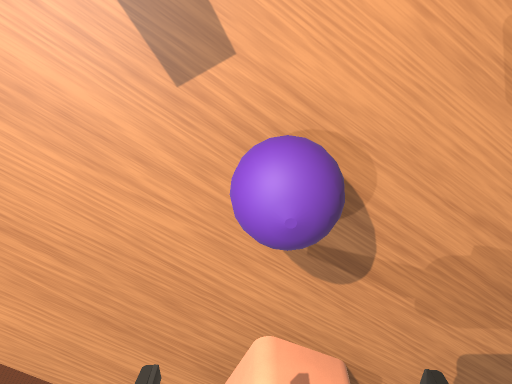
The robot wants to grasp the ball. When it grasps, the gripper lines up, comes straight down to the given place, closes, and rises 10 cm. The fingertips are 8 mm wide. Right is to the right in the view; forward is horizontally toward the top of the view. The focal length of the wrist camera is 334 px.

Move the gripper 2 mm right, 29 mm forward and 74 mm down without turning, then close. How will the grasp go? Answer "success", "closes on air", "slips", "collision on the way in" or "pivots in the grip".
success

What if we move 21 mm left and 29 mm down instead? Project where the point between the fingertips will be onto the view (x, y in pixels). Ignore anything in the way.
[238, 311]

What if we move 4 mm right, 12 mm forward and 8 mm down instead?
[300, 332]

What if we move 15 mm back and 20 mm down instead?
[285, 352]

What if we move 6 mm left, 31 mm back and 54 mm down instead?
[269, 317]
